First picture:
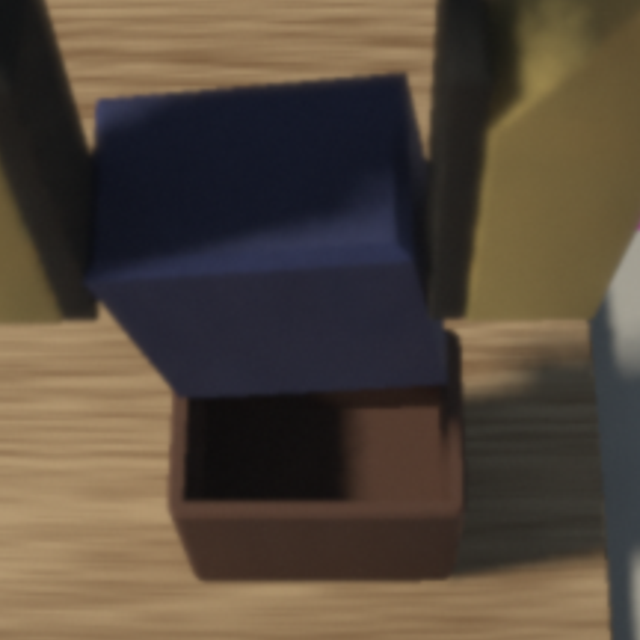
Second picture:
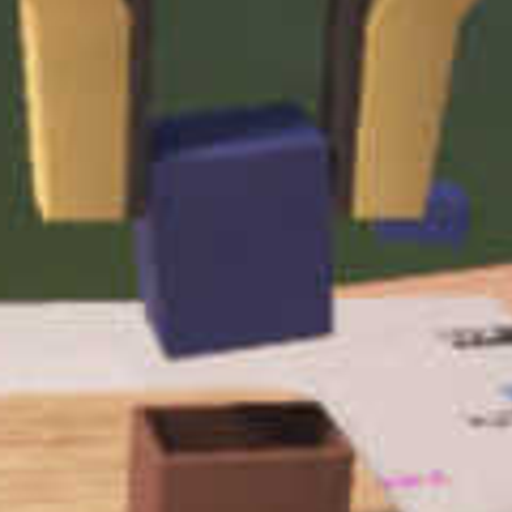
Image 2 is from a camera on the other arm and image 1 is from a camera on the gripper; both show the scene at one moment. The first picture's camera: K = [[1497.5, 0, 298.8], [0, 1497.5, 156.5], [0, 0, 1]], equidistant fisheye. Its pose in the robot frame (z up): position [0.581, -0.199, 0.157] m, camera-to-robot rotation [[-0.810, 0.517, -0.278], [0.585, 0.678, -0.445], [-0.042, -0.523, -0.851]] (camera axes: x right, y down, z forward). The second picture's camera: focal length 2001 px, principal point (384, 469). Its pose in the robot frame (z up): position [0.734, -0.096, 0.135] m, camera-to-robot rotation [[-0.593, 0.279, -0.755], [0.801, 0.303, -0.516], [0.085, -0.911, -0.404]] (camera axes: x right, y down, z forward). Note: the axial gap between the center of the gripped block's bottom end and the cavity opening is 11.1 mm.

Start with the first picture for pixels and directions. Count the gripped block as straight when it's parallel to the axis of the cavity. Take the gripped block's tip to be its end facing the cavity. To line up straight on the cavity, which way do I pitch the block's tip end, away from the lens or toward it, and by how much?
Toward the lens, 4.1°
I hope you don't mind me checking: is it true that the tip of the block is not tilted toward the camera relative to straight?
Yes
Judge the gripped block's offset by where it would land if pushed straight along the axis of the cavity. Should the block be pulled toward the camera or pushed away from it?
pulled
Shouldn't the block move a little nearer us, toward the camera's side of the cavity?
Yes
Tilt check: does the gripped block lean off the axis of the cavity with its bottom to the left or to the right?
right
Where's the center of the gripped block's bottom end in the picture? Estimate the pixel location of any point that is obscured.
(312, 315)
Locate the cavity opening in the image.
(317, 420)
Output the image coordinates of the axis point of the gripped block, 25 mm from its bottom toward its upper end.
(247, 178)
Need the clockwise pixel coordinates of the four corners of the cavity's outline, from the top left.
(189, 342), (446, 340), (451, 500), (182, 501)
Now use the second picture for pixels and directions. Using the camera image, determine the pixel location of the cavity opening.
(242, 427)
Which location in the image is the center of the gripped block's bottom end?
(238, 330)
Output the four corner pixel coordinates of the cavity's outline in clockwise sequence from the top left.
(141, 408), (313, 402), (345, 447), (164, 455)
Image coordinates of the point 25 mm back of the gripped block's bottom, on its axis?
(226, 137)
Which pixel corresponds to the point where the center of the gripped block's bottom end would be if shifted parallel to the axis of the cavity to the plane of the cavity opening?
(233, 413)
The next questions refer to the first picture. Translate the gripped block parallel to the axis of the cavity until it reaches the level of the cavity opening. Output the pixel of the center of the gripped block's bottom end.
(317, 370)
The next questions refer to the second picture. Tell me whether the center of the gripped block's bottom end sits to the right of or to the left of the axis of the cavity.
left
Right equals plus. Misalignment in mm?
-1.2 mm
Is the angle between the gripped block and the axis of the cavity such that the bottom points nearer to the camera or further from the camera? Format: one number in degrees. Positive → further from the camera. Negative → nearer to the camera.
6.5
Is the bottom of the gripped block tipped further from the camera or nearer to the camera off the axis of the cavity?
further
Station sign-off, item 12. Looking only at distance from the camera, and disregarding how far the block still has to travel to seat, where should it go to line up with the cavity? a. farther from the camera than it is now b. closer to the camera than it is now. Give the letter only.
b
